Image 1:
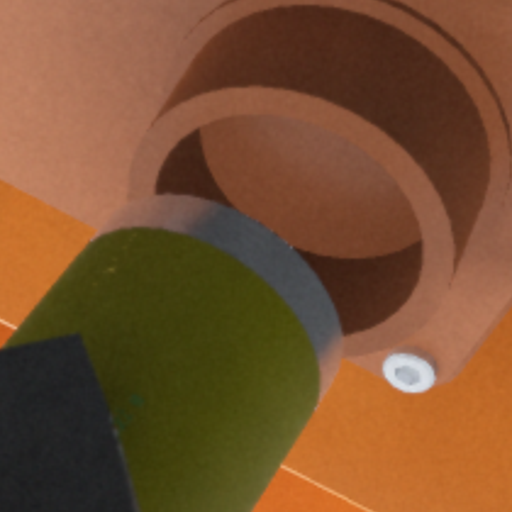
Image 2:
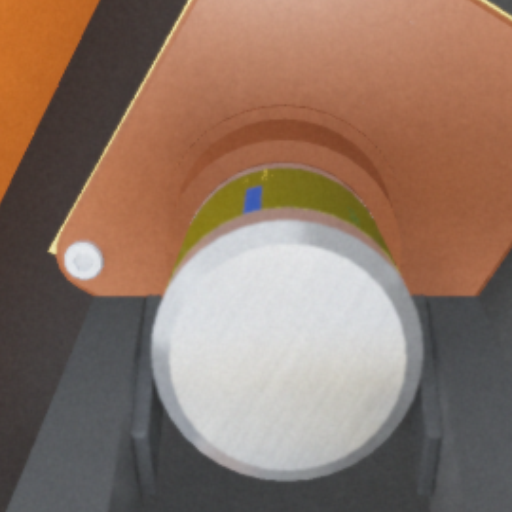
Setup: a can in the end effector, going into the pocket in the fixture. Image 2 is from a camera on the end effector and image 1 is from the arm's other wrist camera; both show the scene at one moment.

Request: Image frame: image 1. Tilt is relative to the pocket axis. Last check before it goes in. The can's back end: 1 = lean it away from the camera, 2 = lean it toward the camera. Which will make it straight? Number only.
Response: 2
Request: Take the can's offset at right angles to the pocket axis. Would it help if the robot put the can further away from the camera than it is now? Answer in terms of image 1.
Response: No
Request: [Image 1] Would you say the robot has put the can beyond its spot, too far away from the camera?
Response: Yes
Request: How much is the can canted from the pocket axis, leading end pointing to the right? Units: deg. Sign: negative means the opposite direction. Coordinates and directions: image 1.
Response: 6
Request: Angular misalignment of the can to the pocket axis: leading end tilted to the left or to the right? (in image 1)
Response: right
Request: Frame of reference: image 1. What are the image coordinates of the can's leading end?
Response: [223, 295]
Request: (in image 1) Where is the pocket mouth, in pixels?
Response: [284, 232]
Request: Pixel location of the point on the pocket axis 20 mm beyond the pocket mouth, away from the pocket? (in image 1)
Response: [217, 362]
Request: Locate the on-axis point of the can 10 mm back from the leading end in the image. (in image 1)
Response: [176, 360]
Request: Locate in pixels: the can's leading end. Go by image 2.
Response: [282, 259]
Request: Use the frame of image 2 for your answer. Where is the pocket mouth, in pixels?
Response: [283, 255]
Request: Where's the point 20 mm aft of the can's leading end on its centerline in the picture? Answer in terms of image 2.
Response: [284, 293]
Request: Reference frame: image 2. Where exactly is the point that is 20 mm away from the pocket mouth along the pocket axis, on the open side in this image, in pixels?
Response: [283, 303]
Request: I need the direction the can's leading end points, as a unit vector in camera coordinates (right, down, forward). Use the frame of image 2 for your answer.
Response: [-0.01, -0.22, 0.98]
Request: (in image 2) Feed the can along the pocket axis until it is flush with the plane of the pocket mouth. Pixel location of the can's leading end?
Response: [283, 236]
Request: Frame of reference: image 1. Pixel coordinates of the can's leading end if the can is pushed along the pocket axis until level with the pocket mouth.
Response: [257, 231]
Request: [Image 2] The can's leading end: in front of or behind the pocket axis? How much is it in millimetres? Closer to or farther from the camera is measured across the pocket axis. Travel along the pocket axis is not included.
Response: 3.0 mm in front
